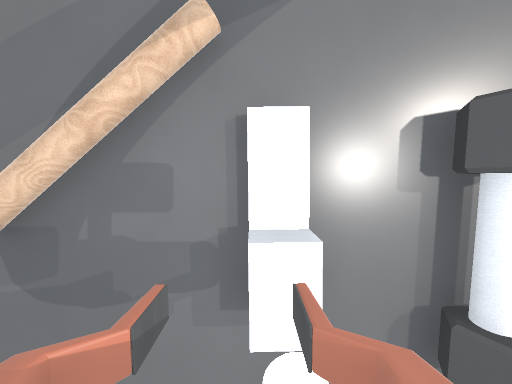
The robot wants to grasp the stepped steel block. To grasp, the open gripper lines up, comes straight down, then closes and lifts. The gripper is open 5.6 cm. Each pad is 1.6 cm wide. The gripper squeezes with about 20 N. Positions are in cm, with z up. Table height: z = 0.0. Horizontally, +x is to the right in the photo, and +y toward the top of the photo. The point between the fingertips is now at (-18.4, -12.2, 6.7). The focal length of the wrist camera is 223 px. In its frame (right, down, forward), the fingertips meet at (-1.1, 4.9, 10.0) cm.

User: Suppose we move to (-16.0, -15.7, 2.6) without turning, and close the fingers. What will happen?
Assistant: It swings in the fingers, since they grip too far from its center of mass.

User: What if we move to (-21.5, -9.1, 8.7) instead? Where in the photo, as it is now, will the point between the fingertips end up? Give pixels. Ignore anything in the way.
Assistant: (134, 249)

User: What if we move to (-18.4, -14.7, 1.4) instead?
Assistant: (238, 293)

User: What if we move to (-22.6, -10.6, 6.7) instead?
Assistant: (136, 266)

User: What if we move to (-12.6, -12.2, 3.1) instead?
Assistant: (331, 267)
